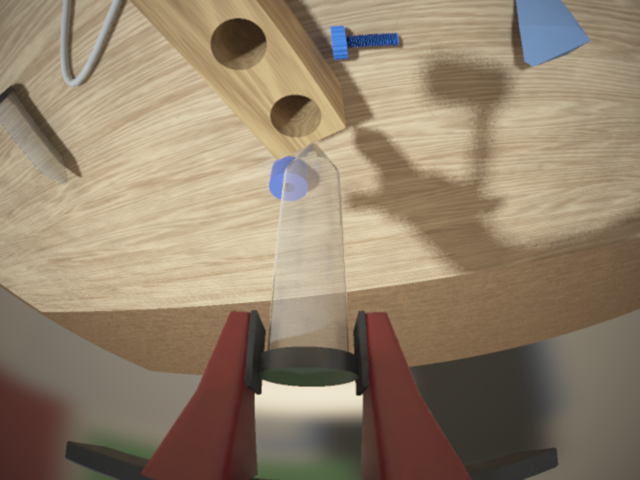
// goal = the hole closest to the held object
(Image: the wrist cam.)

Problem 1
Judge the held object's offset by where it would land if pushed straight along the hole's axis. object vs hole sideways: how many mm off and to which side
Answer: 9.0 mm, right
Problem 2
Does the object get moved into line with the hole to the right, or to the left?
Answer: left
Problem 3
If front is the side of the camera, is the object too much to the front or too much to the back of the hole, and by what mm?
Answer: Too much to the back, 10.1 mm.
